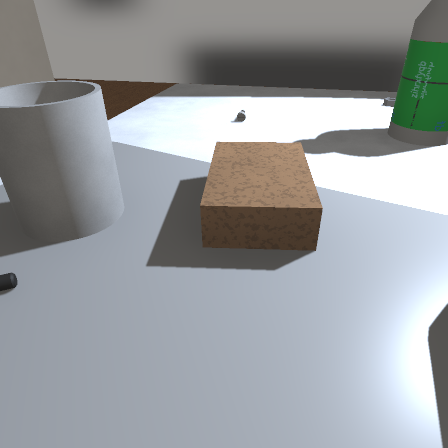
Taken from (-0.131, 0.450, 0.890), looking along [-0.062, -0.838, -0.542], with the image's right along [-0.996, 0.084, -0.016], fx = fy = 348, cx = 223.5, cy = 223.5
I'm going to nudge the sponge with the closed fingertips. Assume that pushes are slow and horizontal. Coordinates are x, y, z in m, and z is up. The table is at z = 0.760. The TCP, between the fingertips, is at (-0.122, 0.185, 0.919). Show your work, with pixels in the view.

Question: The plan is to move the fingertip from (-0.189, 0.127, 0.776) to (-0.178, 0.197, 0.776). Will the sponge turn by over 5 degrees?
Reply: Center of mass: (258, 187)
Path: (257, 139) to (258, 169)
The line of the push goes through the center of mass.
That leaves almost no lever to turn it.
Answer: No
